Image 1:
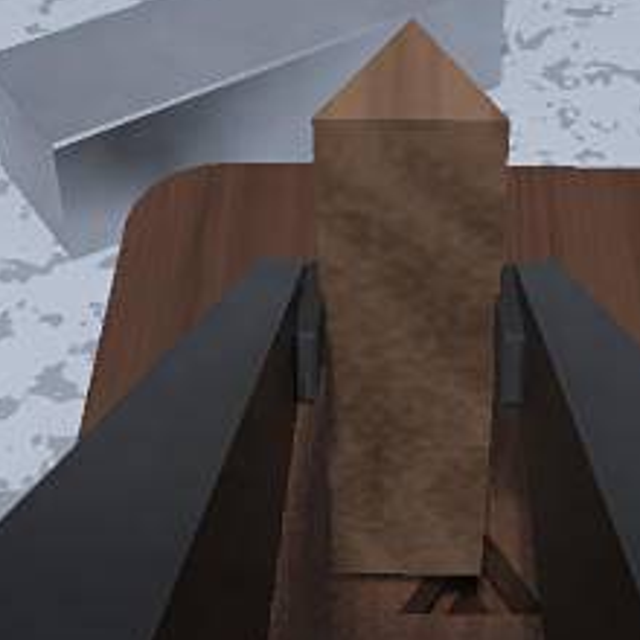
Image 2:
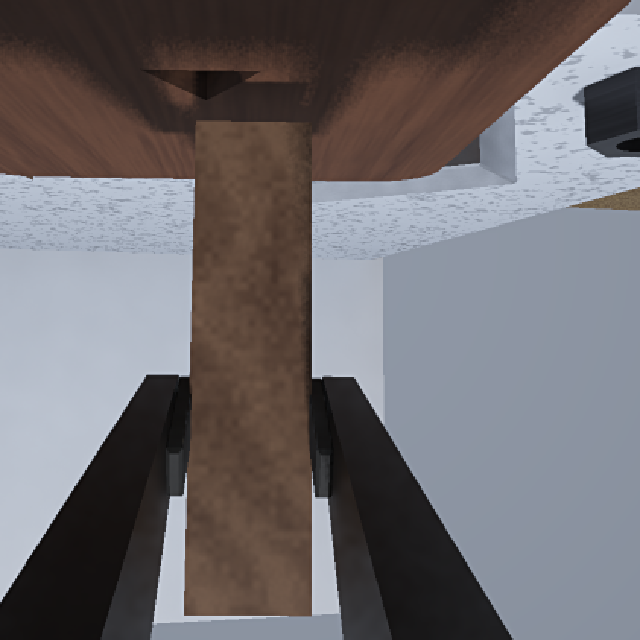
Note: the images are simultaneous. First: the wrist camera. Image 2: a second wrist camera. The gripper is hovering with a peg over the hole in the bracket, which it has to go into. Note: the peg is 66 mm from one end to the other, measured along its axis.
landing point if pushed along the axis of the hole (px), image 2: (254, 82)
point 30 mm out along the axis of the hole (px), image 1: (482, 405)
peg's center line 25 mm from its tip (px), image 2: (251, 299)
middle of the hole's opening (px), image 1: (472, 578)
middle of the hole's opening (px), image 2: (202, 81)
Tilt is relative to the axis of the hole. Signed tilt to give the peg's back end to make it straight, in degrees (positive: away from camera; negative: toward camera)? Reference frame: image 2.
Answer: +2°
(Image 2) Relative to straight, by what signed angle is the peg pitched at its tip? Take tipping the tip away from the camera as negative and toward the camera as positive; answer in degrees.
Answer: -2°
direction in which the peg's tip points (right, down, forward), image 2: [0.01, -0.99, 0.17]
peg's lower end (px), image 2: (253, 131)
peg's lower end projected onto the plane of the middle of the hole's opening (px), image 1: (407, 577)
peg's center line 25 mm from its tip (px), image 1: (408, 396)
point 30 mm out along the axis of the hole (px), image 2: (198, 282)
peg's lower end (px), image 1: (407, 538)
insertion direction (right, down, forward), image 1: [-0.01, 0.76, 0.65]
